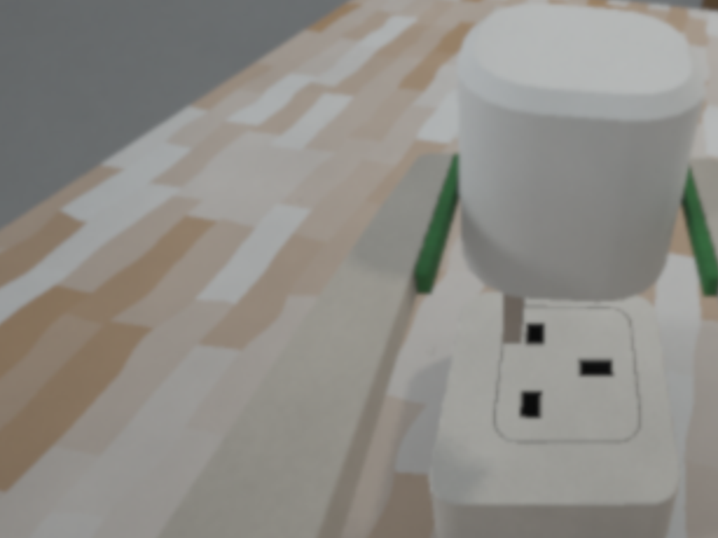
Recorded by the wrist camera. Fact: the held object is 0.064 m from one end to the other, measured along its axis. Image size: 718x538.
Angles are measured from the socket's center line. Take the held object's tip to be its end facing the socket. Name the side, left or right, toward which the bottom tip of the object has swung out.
left
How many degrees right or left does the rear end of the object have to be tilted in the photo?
2° left.
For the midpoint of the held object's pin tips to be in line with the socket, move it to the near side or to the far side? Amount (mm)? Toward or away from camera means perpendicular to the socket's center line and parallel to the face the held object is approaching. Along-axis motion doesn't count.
Far side, 10 mm
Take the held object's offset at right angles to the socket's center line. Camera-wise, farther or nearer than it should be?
Nearer
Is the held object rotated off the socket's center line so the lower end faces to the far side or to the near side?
Far side
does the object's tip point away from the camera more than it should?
yes
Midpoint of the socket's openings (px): (568, 367)
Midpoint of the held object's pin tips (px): (559, 293)
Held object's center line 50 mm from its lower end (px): (577, 109)
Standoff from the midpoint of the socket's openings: 38 mm
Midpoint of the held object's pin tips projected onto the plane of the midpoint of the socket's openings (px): (555, 398)
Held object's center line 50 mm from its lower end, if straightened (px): (567, 102)
